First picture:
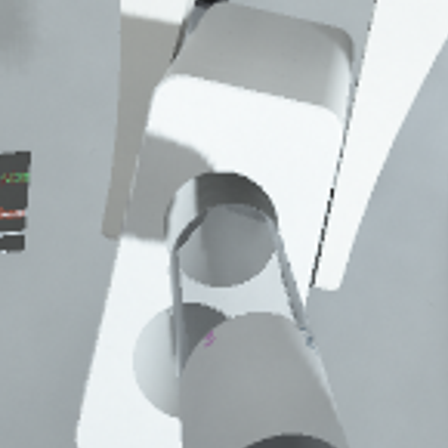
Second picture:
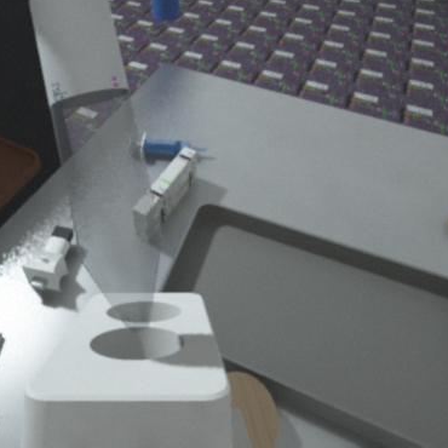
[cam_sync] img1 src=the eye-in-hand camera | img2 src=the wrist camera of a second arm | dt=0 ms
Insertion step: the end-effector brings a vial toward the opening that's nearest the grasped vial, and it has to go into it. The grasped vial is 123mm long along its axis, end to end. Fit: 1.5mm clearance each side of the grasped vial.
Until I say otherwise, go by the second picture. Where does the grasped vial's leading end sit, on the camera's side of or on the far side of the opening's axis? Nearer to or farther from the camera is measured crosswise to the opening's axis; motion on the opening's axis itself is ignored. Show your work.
The second picture: tip at (138, 326), opening at (137, 341)
The first picture: tip at (218, 218), opening at (221, 229)
Let g be the gap along the axis, d the offset away from the second picture's camera, and s the offset to the right in the second picture
s ≈ 0.3 mm
In the second picture it looks 3.2 mm out along the axis: 0.95 g + 0.3 d = 3.2
In the first picture it looks -1.7 mm out along the axis: 0.46 g + 0.87 d + 0.16 s = -1.7
Solving: g = 4.8 mm, d = -4.5 mm
=> Camera's side

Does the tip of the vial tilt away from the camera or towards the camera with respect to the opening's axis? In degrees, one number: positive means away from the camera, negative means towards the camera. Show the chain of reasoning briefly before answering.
If it were straight, the vial would be seen about 74° from end-on
It's seen about 70° from end-on
Its rear end leans 74 - 70 = 4° towards the camera, so its tip points away from the camera
=> 4
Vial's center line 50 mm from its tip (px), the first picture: (244, 347)
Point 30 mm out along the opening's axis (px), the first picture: (193, 307)
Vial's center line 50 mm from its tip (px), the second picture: (98, 137)
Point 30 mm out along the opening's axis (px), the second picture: (139, 222)
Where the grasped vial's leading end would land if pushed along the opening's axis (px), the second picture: (138, 347)
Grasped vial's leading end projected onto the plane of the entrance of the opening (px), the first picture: (222, 208)
